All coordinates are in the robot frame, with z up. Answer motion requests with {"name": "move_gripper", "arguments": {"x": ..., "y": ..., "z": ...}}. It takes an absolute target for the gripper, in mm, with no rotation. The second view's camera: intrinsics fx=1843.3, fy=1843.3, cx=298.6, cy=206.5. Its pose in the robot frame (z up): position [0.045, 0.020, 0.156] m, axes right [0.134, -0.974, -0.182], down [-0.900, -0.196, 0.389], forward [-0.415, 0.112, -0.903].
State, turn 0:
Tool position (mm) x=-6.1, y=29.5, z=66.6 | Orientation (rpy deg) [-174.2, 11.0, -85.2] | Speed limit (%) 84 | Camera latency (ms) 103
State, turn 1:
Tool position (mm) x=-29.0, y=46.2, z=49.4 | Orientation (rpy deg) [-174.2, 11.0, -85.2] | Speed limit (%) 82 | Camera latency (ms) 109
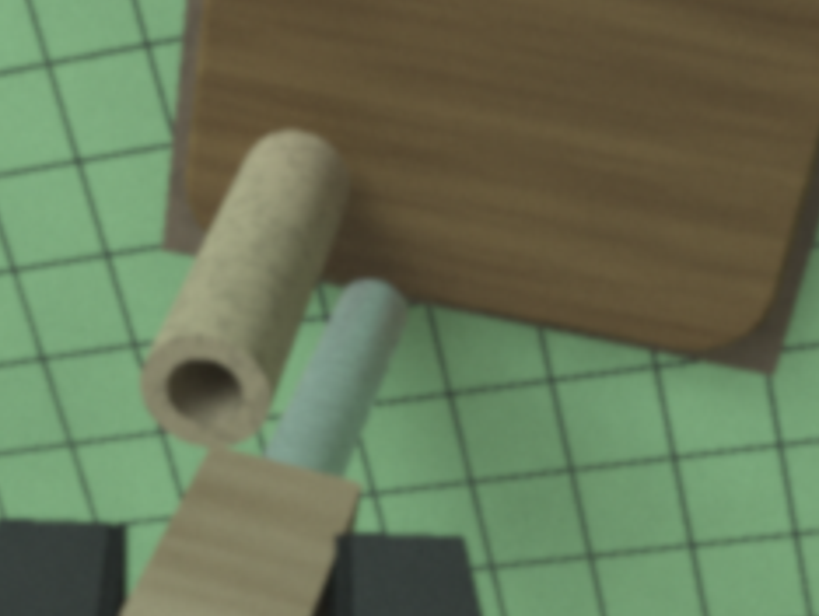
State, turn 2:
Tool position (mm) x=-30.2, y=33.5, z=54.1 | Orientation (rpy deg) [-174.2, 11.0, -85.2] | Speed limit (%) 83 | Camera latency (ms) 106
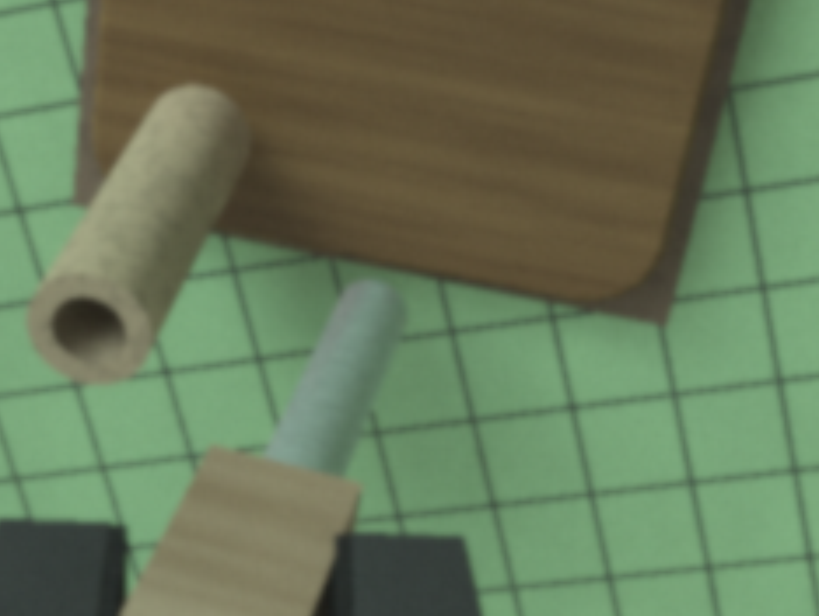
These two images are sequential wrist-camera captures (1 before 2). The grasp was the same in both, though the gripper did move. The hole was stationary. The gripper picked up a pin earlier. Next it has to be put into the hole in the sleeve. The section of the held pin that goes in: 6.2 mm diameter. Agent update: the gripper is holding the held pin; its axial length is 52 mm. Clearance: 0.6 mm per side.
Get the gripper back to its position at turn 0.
{"name": "move_gripper", "arguments": {"x": -6.1, "y": 29.5, "z": 66.6}}

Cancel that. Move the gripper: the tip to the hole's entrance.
{"name": "move_gripper", "arguments": {"x": -43.0, "y": 60.7, "z": 46.2}}
